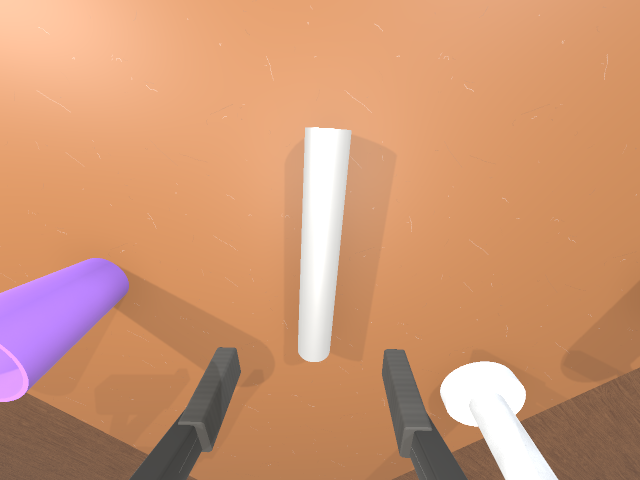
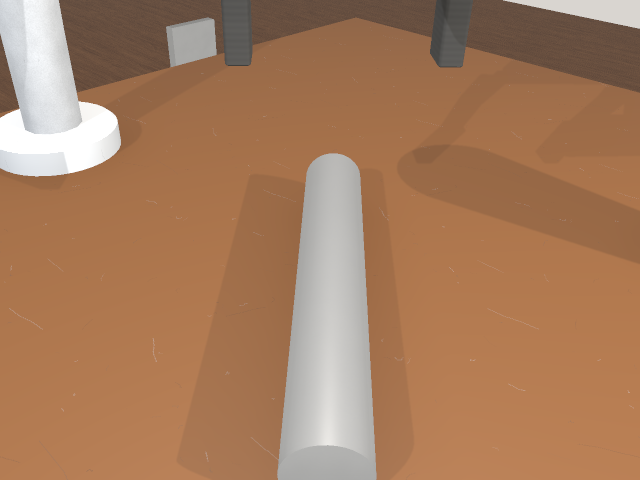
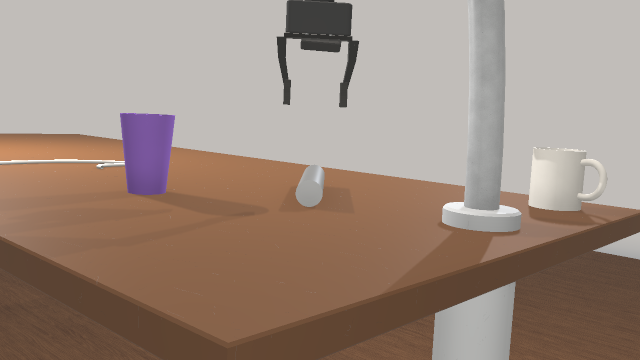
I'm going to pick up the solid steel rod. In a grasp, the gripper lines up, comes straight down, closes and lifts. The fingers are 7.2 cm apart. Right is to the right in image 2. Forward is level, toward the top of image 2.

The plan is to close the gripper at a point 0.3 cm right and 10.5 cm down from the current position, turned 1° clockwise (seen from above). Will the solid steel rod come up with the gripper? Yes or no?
No

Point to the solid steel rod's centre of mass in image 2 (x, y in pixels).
(330, 283)
